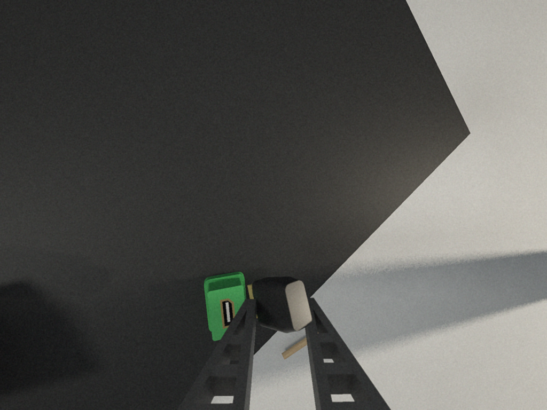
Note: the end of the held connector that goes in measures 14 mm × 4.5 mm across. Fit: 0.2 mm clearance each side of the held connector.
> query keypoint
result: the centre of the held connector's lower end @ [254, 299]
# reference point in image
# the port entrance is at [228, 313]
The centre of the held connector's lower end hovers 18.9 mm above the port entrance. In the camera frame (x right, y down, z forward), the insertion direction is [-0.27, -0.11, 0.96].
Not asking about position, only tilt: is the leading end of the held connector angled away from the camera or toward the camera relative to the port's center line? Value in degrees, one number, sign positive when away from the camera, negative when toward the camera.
18.5
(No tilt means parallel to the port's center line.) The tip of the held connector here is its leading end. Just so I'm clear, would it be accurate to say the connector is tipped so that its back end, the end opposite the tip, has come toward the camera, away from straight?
Yes
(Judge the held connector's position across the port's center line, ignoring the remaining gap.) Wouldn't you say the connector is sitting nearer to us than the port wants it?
Yes
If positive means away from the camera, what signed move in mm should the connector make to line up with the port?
+14.0 mm
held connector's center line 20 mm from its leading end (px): [279, 302]
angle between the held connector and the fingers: 52.2°
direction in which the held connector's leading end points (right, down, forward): [-0.56, 0.28, 0.78]
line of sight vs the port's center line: 32.0°
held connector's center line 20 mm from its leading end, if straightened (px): [264, 326]
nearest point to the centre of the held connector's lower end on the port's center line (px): [231, 336]
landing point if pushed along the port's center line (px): [247, 281]
